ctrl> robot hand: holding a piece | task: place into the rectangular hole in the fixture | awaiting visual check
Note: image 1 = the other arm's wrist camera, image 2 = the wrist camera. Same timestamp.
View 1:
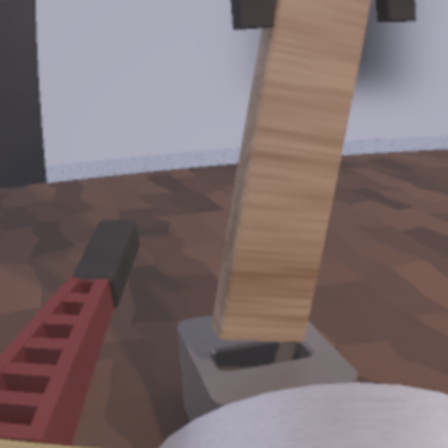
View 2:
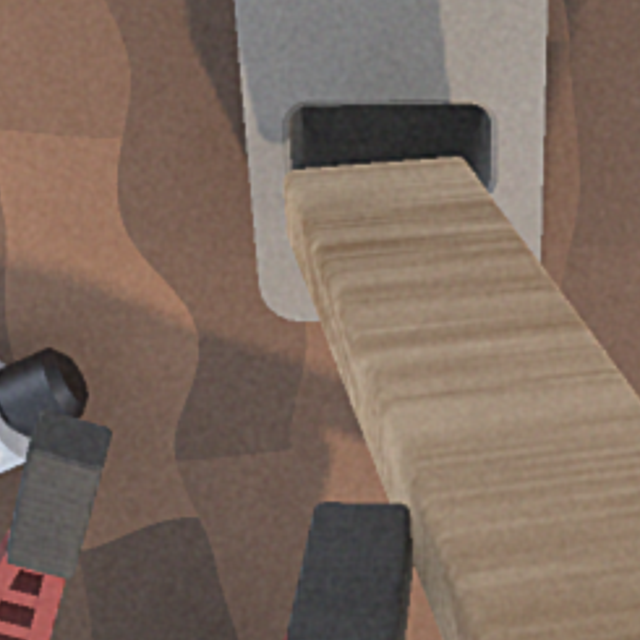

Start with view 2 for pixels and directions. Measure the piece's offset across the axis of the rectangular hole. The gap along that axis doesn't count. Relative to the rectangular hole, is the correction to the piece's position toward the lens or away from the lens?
Toward the lens

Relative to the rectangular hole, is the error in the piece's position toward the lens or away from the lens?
Away from the lens

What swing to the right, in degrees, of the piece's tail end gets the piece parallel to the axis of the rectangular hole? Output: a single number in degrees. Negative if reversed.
-11

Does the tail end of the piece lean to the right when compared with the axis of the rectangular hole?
yes
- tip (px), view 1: (258, 333)
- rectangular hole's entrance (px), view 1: (261, 353)
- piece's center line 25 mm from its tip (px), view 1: (272, 255)
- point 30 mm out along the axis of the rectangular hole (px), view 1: (259, 264)
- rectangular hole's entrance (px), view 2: (391, 153)
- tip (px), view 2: (377, 200)
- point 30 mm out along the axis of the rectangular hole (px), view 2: (390, 224)
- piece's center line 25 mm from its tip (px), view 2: (411, 263)
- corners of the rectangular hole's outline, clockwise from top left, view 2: (286, 107), (491, 105), (491, 198), (293, 201)
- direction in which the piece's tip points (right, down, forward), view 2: [-0.24, -0.55, 0.80]
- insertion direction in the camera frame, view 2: [-0.04, -0.56, 0.82]
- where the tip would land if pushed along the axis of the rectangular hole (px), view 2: (377, 179)
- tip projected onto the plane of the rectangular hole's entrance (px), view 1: (258, 359)

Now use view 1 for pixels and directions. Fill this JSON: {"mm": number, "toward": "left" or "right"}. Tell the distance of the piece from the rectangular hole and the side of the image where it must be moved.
{"mm": 0.8, "toward": "right"}

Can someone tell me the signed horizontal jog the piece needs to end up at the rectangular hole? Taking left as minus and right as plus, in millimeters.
+0.8 mm
